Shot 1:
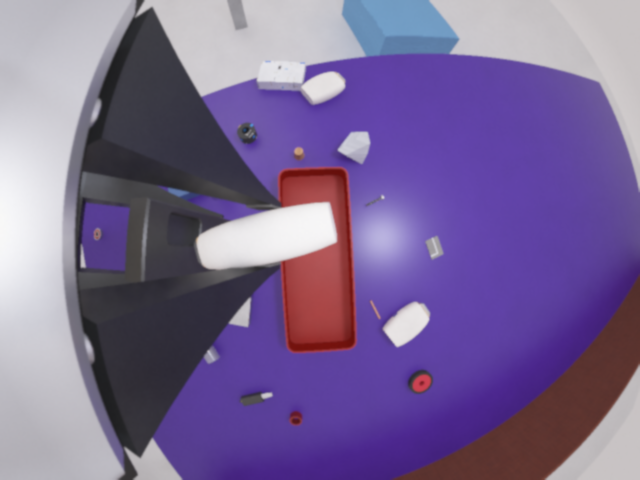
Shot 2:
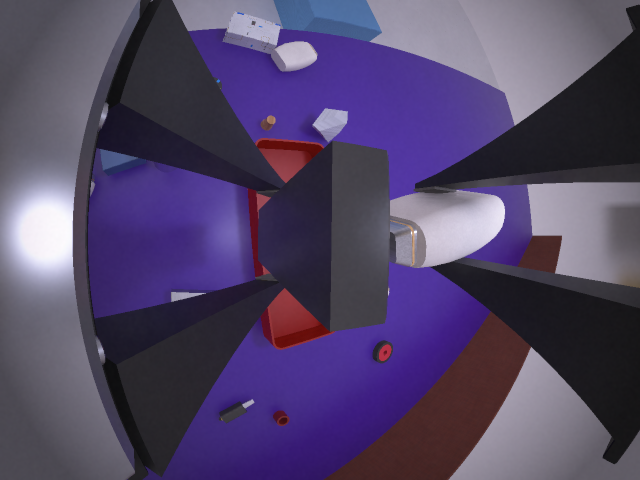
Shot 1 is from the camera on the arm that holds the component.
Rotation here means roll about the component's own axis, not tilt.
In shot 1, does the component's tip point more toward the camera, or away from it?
away
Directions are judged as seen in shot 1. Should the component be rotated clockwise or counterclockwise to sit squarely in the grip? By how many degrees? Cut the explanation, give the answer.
clockwise, 8.9°
